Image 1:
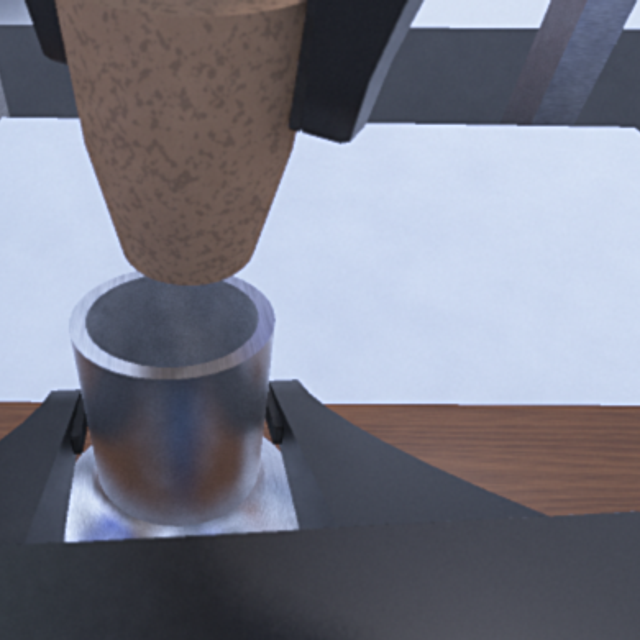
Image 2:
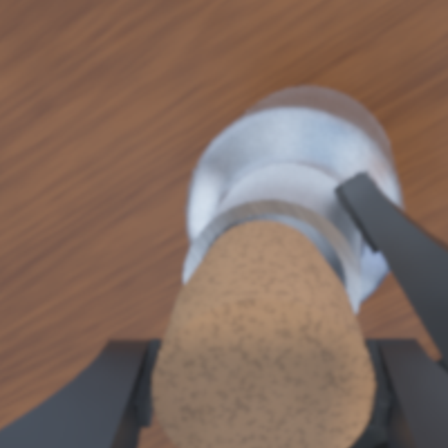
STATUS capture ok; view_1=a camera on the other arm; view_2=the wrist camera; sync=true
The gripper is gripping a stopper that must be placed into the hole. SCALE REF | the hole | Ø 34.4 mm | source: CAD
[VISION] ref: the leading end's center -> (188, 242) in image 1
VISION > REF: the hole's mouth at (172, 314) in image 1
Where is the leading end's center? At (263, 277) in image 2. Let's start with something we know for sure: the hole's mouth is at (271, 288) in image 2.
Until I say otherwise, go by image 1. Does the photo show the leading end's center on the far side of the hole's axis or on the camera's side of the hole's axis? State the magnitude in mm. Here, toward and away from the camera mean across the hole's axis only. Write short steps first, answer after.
Image 1: leading end at (188, 242), hole at (172, 314)
Image 2: leading end at (263, 277), hole at (271, 288)
Let g be the gap along the axis, d the offset away from image 1's camera, and s the offset to the right in image 1
s ≈ 3.6 mm
In image 1 it looks 13.6 mm out along the axis: 0.85 g + 0.53 d - 0.01 s = 13.6
In image 2 it looks -1.6 mm out along the axis: 0.36 g - 0.59 d - 0.73 s = -1.6
Solving: g = 12.4 mm, d = 5.8 mm
Answer: Far side, 5.8 mm
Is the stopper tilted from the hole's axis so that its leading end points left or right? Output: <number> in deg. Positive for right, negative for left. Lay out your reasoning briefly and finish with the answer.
Leading end at (188, 242)
30 mm back along its center line: (189, 68)
If it were straight, that would be at (184, 57)
The difference has a component of 4.1 px right
At about 6.65 px/mm, that's 4.1 / 6.65 = 0.6 mm
Its back end leans asin(0.6 / 30) = 1° that way, so its leading end points left
Answer: -1
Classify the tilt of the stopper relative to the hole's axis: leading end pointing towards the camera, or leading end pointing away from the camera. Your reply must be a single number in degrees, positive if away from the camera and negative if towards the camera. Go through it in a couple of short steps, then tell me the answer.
If it were straight, the stopper would be seen about 65° from end-on
It's seen about 55° from end-on
Its back end leans 65 - 55 = 10° towards the camera, so its leading end points away from the camera
Answer: 10
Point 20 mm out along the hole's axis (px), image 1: (167, 216)
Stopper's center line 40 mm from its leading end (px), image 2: (263, 392)
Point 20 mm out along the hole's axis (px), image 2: (260, 322)
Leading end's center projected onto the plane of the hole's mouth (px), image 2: (270, 259)
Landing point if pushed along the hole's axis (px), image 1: (189, 298)
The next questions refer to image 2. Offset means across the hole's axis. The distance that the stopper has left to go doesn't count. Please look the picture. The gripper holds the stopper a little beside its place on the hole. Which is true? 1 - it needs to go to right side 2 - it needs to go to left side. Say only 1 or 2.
1
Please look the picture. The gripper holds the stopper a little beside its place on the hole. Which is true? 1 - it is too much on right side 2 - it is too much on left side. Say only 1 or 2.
2
